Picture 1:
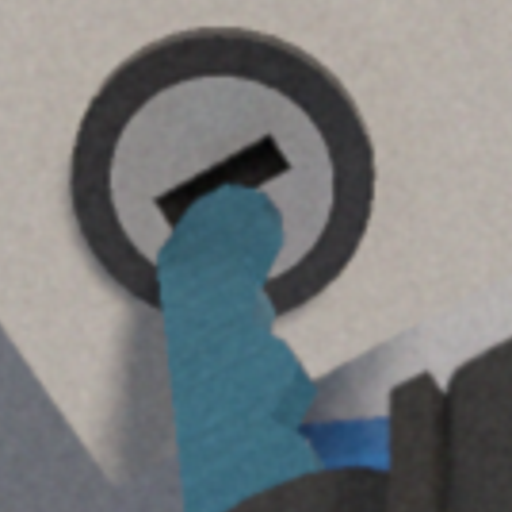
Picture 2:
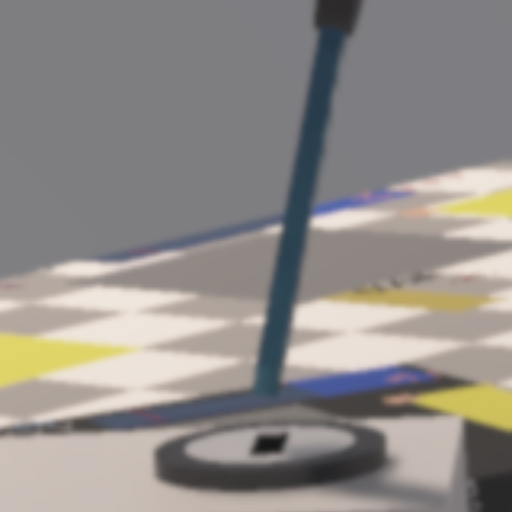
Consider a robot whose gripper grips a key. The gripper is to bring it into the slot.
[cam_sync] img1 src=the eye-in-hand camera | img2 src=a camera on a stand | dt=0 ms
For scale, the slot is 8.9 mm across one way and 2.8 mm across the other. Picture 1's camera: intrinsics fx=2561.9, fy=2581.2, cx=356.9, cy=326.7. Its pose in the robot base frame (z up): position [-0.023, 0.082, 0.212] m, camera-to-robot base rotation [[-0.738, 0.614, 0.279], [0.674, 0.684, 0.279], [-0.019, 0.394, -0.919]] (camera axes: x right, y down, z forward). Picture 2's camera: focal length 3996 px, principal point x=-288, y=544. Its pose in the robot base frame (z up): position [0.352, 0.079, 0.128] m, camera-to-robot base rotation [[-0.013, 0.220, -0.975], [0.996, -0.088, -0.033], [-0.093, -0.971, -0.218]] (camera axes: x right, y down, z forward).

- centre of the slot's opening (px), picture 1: x=222, y=183
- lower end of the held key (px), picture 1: x=218, y=206
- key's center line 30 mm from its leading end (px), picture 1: x=262, y=511
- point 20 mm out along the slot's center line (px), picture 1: x=198, y=306
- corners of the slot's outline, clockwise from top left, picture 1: x=151, y=198, x=270, y=131, x=293, y=168, x=174, y=234
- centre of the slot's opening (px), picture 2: x=269, y=444
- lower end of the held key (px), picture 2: x=265, y=393
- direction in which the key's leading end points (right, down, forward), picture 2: [-0.15, 0.96, 0.25]
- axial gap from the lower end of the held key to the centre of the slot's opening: 4.4 mm
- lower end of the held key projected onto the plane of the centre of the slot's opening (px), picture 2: x=268, y=444
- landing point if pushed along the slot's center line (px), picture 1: x=222, y=182
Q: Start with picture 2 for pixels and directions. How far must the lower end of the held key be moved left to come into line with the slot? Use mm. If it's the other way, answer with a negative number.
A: -0.1
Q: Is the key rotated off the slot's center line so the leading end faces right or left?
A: left
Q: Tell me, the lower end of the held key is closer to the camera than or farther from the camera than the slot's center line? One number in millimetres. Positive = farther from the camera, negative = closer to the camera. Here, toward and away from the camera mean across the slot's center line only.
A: 0.1
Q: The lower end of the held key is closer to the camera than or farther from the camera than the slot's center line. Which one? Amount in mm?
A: farther, 0.1 mm
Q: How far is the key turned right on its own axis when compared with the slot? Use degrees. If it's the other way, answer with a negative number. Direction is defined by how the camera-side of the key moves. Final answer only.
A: 0
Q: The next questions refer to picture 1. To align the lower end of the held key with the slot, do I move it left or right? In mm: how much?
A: 0.0 mm
